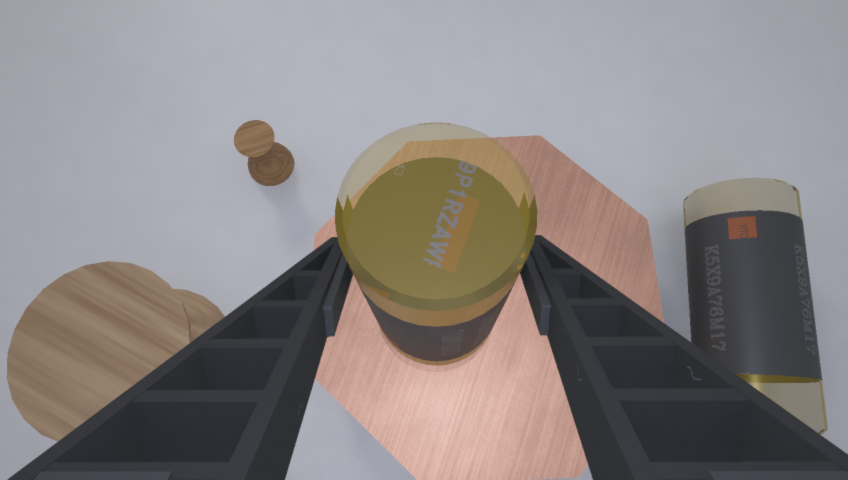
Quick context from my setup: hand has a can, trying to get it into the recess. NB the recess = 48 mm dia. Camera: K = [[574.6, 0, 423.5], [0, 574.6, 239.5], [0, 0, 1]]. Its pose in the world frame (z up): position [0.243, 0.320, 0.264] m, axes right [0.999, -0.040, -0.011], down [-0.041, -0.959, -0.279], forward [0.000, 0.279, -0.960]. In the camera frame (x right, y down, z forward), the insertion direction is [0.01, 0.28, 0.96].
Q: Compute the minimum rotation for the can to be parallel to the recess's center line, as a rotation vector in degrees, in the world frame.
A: [3, 1, 0]

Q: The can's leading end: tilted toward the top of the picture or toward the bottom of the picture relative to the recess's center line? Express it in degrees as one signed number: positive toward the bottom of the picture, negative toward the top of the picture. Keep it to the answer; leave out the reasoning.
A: 3.0

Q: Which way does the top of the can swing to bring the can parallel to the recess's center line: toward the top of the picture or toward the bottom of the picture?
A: down

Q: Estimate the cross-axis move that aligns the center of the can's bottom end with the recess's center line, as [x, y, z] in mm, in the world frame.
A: [-0.2, 0.5, 0.0]

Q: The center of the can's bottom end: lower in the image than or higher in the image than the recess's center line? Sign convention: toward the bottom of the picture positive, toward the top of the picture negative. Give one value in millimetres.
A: 0.5
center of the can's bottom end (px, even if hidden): (436, 306)
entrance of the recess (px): (435, 313)
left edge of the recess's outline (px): (378, 313)
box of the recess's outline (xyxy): [378, 257, 492, 371]
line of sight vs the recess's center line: 8.9 degrees
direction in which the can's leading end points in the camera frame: [0.02, 0.33, 0.94]
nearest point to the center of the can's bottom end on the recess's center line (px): (435, 305)
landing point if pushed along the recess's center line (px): (436, 314)
